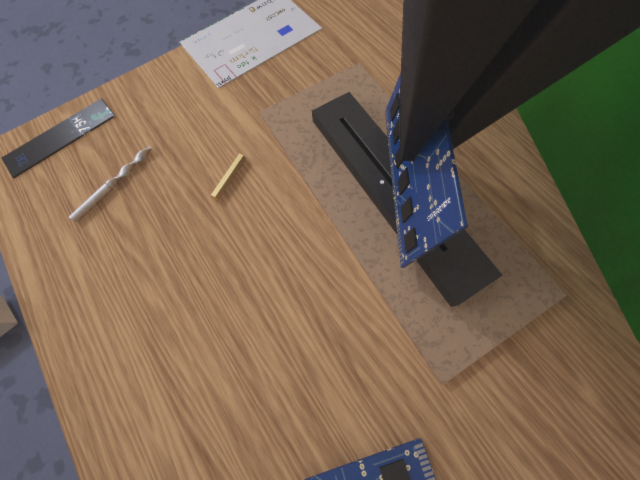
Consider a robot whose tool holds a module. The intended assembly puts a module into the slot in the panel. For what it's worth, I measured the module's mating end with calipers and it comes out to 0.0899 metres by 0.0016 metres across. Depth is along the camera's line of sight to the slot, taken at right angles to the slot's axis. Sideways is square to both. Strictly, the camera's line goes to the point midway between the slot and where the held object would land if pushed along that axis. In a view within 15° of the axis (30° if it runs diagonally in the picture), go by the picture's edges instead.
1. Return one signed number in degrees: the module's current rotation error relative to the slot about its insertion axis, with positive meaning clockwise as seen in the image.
31
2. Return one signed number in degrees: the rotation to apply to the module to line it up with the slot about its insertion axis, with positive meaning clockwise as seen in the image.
-31
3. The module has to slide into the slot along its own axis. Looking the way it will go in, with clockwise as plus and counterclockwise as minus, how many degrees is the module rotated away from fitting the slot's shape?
+31°
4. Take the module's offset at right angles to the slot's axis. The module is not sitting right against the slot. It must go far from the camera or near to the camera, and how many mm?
Far from the camera, by 1.6 mm.
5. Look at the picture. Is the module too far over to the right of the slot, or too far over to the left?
right
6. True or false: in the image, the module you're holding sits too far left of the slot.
False
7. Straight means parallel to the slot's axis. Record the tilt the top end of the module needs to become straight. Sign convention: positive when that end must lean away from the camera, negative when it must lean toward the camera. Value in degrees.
-3°
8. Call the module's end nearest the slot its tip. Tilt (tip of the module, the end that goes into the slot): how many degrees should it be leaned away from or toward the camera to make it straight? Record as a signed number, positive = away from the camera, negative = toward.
3°
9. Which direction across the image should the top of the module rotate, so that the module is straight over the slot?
Left
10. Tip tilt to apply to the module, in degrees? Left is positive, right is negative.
-6°
